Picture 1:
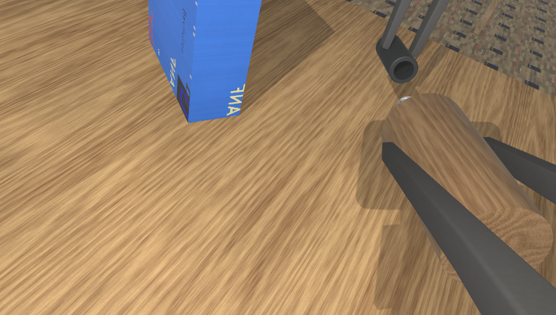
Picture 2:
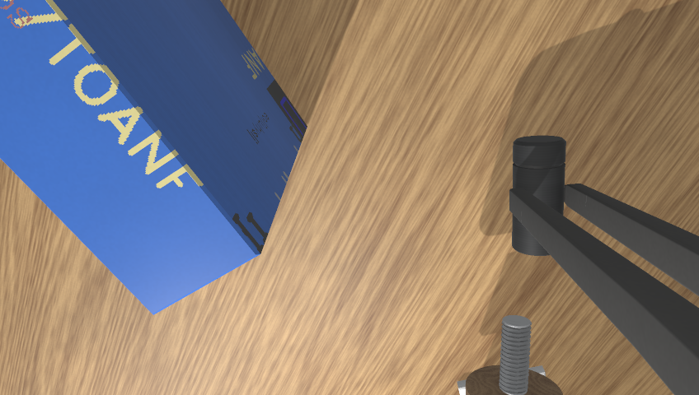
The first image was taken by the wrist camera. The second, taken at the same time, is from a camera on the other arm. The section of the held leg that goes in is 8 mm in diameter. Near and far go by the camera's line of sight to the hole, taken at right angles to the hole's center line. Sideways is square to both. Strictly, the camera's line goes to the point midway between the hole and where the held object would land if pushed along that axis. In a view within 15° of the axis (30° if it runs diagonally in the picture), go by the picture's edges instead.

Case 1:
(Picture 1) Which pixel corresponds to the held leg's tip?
(406, 105)

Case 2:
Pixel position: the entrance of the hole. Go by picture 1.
(403, 70)

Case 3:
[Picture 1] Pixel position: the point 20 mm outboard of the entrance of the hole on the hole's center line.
(417, 92)

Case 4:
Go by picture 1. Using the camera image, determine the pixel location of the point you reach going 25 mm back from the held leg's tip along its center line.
(425, 136)

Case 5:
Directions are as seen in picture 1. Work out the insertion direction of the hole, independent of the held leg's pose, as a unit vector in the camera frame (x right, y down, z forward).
[-0.01, -0.60, 0.80]

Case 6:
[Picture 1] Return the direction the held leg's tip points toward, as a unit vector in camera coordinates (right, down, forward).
[0.03, -0.52, 0.85]

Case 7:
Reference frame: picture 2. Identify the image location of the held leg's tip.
(516, 320)

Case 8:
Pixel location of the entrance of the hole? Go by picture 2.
(536, 247)

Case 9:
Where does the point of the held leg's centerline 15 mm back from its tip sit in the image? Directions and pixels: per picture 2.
(514, 369)

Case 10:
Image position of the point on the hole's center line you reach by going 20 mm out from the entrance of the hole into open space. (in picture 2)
(534, 317)

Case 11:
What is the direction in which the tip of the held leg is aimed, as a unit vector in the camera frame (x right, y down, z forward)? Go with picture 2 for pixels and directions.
[-0.02, -0.98, -0.19]

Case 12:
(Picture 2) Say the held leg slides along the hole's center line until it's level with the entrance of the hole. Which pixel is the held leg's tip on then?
(517, 242)

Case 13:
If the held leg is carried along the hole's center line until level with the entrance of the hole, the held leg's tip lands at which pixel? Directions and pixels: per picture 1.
(391, 78)

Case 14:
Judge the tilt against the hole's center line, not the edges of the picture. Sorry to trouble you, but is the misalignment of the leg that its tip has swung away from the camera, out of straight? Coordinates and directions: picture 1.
Yes

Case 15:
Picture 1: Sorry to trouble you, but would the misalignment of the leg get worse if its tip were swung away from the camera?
Yes

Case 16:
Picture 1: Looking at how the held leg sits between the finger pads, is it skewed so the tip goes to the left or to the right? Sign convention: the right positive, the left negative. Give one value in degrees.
2

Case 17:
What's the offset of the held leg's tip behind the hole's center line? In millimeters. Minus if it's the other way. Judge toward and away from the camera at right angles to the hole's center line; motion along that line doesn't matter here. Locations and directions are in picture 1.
0.3

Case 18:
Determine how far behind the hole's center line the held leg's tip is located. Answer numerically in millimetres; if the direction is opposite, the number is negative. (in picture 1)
0.3

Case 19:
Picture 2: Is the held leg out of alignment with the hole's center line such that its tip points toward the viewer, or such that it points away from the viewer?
away

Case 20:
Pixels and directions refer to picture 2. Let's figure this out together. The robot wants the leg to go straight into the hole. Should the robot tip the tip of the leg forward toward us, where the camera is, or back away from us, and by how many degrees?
Forward toward us, 5 degrees.

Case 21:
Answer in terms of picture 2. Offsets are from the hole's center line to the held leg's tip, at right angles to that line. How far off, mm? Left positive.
4.7 mm

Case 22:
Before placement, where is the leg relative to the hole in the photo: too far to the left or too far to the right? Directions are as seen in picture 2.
It's too far to the left.

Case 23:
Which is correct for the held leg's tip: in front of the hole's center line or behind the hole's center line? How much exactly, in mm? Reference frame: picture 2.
3.3 mm behind

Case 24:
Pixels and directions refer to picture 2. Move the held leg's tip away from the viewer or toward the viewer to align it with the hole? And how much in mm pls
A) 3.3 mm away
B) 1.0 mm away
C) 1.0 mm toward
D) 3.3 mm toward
D
